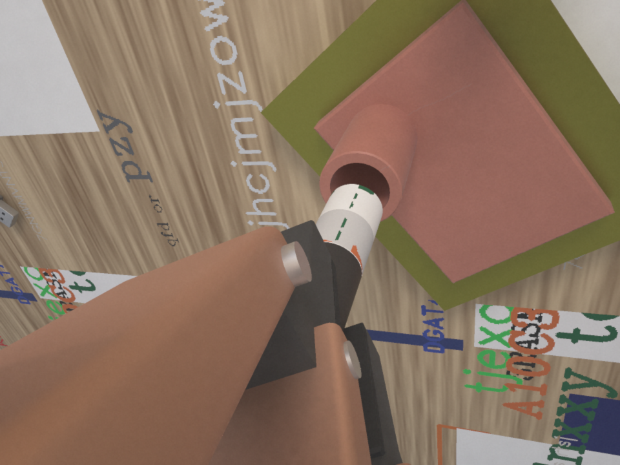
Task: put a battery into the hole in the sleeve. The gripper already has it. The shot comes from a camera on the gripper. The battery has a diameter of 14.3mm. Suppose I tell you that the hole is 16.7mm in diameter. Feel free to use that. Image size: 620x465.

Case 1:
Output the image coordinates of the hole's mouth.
(359, 190)

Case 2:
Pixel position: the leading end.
(355, 207)

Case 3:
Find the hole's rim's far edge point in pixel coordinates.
(349, 213)

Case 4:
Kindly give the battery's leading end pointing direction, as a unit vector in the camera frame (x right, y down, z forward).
[0.30, -0.57, 0.76]

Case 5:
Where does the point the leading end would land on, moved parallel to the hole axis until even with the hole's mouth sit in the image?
(362, 191)

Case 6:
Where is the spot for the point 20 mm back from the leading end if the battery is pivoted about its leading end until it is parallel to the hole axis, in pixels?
(335, 254)

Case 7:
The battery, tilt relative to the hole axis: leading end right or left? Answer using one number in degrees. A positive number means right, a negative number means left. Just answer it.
0

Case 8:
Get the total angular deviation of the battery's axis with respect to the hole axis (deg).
0°
